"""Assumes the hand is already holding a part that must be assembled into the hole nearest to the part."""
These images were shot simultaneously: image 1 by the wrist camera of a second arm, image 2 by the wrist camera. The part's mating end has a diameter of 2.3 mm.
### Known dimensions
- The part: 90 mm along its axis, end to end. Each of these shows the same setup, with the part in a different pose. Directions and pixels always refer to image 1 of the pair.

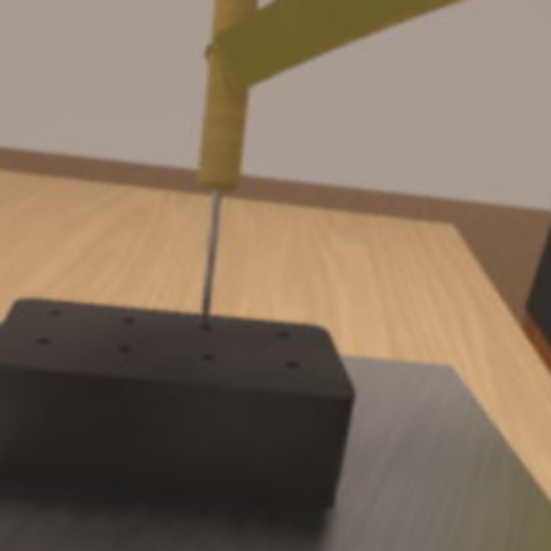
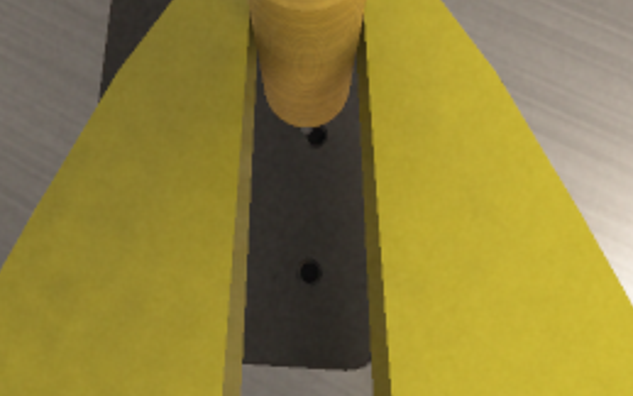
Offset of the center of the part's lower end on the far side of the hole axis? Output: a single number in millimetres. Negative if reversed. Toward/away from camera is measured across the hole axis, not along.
-1

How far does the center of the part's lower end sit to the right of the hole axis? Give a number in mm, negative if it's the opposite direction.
-1
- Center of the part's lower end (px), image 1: x=204, y=323
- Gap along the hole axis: 1 mm

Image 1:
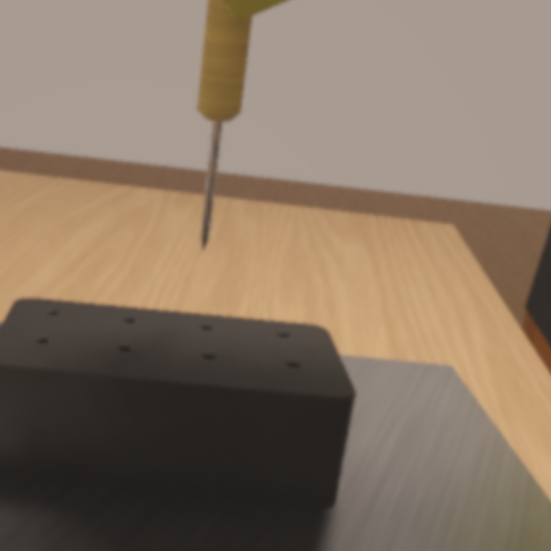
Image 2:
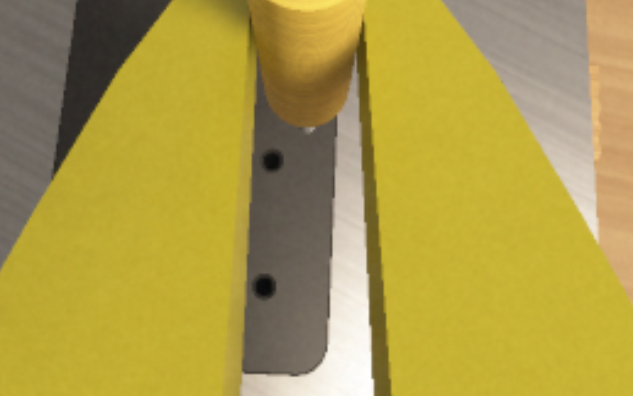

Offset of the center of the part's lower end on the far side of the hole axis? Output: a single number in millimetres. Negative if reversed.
4

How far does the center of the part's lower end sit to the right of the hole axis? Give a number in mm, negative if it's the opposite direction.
-3
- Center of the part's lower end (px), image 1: x=203, y=251
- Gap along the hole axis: 18 mm

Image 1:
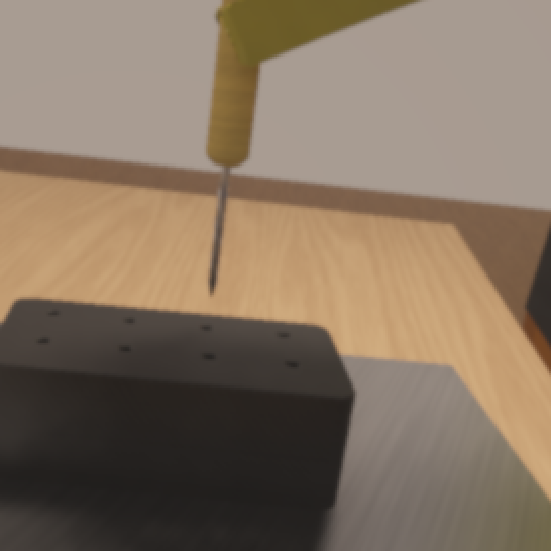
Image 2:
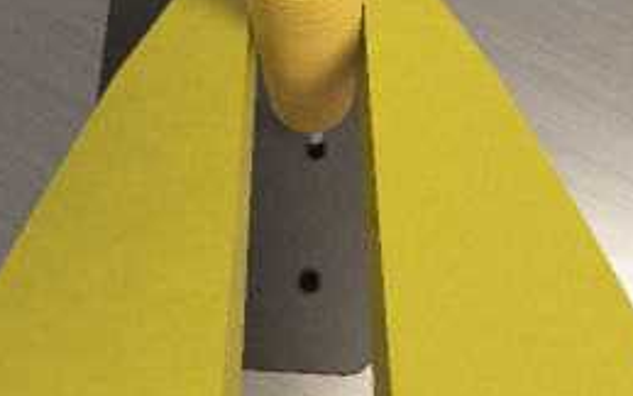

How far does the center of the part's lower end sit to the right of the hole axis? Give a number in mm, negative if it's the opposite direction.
0
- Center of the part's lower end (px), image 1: x=210, y=296
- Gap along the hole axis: 8 mm
